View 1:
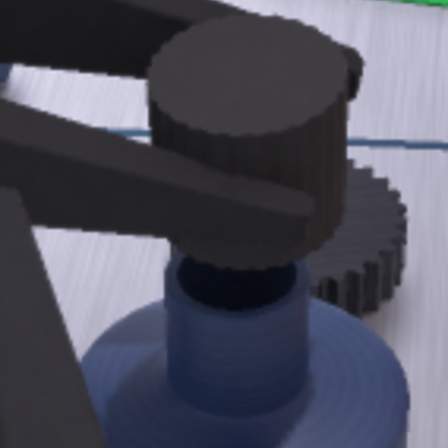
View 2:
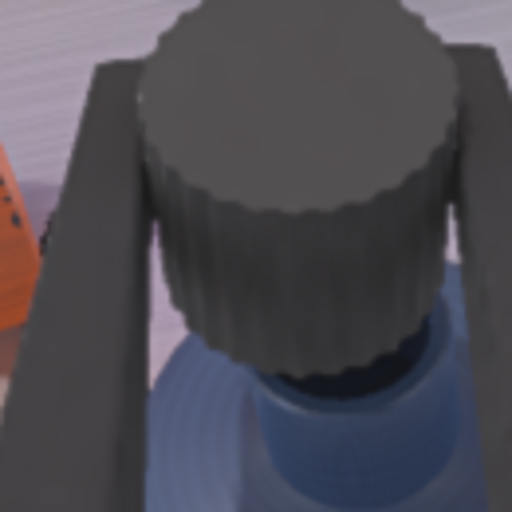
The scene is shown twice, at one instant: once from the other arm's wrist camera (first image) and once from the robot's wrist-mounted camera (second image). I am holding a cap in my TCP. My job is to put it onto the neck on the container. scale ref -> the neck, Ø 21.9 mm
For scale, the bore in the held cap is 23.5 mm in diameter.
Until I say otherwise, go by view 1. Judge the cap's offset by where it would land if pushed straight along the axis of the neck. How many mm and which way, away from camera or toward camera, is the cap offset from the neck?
2 mm away from the camera.
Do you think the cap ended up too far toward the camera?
No
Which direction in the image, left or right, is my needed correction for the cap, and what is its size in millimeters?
Left, 2 mm
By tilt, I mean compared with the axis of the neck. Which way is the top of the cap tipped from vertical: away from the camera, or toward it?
toward
